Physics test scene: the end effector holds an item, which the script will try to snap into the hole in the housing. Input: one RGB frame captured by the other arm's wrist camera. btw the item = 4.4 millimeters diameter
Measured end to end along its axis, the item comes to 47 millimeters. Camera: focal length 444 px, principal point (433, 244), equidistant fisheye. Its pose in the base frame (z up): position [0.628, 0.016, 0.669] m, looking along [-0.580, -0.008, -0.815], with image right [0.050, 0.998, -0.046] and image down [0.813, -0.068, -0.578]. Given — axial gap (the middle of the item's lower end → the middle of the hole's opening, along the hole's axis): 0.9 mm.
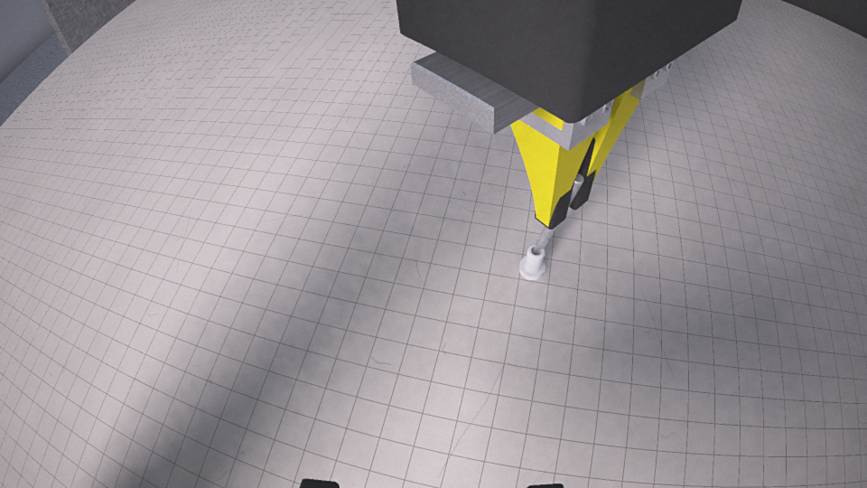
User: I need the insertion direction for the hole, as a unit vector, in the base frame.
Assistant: [0.00, 0.00, -1.00]
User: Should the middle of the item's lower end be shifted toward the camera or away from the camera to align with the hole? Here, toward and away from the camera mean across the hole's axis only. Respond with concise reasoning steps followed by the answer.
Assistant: Leading end at (540, 245), hole at (536, 250)
Gap along the axis ≈ 0.9 mm
Pushed straight in, it lands at (539, 246)
Its miss has a component of 5.0 px away from the camera
Scale that way ≈ 1.96 px/mm
Offset = 5.0 / 1.96 = 2.6 mm
Answer: Toward
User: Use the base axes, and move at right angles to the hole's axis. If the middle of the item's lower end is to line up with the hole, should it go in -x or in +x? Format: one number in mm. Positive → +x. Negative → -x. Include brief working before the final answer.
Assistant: Move right ≈ -0.9 mm, along [0.38, 0.92, 0.00]
Move away from the camera ≈ -2.5 mm, along [-0.92, 0.38, 0.00]
x: -0.9 × 0.38 + -2.5 × -0.92 = 2.0 mm
Answer: 2.0
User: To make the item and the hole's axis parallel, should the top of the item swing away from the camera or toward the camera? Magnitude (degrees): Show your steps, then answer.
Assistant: Leading end at (540, 245)
30 mm back along its center line: (562, 205)
If it were straight, that would be at (552, 197)
The difference has a component of 4.7 px toward the camera
At about 2.05 px/mm, that's 4.7 / 2.05 = 2.3 mm
Its top leans asin(2.3 / 30) = 4° that way, so its leading end points away from the camera
Answer: Away, 4 degrees
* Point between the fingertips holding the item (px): (561, 208)
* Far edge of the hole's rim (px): (537, 246)
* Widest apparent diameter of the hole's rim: 11 px
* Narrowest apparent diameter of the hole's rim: 9 px
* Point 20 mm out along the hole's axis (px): (543, 220)
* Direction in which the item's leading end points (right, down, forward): [-0.07, 0.48, 0.88]
